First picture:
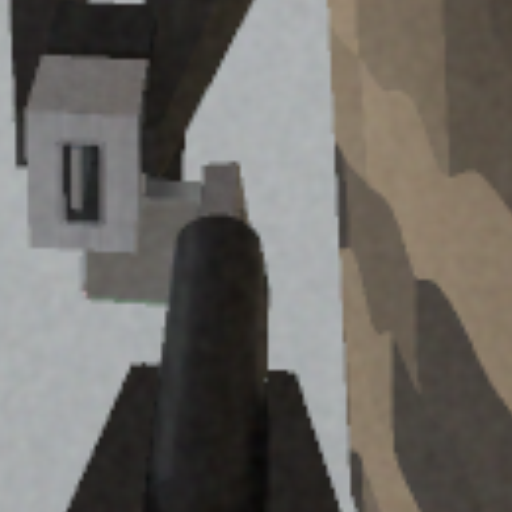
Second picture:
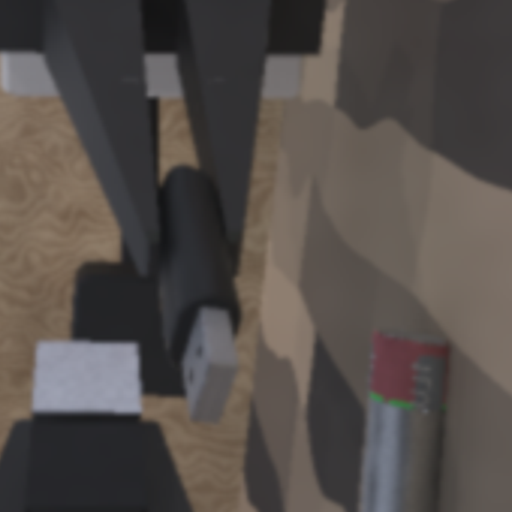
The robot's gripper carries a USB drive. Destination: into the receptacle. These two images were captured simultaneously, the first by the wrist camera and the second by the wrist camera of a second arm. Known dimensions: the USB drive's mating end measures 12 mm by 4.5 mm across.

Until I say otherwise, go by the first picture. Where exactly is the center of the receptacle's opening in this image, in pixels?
(82, 184)

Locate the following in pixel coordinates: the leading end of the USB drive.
(227, 199)

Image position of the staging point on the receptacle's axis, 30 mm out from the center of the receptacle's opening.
(44, 362)

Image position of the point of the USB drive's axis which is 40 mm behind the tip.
(208, 466)

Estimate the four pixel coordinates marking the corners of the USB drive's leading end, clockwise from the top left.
(203, 163), (238, 160), (251, 233), (217, 236)

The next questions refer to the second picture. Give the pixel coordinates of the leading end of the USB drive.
(214, 394)

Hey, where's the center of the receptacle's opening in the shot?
(86, 400)

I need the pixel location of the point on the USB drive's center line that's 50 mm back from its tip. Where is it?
(181, 197)

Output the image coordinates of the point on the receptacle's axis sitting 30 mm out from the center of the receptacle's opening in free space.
(87, 272)

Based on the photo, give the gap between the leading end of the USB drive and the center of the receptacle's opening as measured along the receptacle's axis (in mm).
0.3 mm

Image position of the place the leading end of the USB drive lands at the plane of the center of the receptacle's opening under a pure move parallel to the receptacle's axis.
(214, 396)

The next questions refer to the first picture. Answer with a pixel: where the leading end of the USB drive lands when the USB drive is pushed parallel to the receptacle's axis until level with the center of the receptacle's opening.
(227, 197)

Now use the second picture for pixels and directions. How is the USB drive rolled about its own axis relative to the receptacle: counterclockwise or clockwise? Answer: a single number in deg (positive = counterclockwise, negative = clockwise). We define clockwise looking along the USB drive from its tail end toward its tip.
+11

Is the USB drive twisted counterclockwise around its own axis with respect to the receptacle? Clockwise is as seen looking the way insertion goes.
Yes

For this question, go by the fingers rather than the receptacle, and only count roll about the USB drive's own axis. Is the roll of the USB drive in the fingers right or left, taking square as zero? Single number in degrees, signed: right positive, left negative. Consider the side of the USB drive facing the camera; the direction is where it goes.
+11

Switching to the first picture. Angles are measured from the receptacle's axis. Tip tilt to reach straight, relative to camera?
2° away from the camera.

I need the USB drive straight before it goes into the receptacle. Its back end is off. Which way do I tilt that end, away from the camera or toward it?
Toward the camera.
